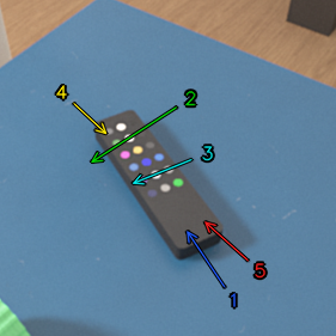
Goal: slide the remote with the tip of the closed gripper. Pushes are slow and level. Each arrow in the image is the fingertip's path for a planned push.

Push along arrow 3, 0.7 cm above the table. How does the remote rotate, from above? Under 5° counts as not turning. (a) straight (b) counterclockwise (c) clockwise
b
